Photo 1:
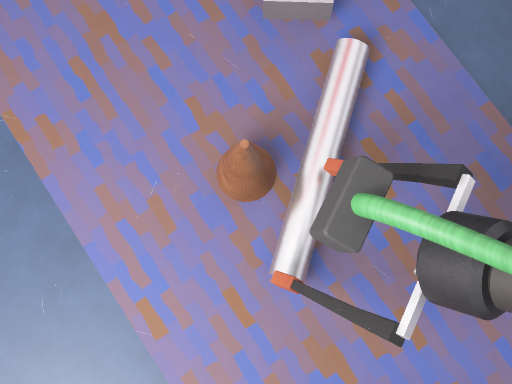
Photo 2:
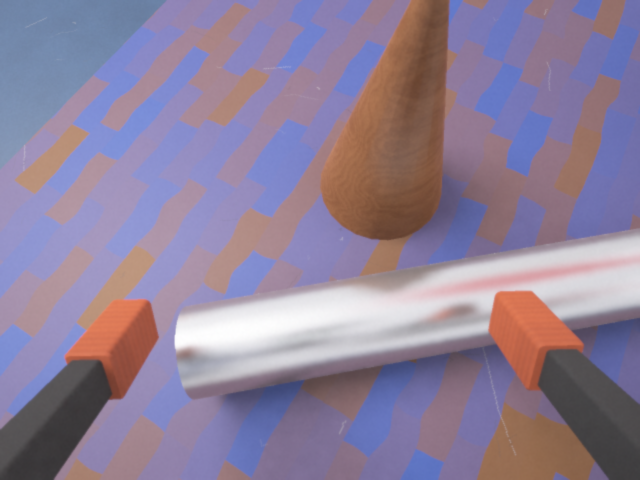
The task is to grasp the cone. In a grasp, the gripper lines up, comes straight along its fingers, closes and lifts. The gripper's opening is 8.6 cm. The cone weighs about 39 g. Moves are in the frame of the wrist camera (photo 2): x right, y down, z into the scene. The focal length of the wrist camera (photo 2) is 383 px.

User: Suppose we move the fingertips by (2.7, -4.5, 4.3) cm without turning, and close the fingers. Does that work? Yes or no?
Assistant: Yes

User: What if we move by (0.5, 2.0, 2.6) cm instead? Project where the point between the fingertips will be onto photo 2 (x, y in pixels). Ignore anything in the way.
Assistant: (336, 360)

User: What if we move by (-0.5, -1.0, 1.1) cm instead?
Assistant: (304, 273)

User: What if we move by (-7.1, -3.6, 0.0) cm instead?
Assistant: (47, 176)
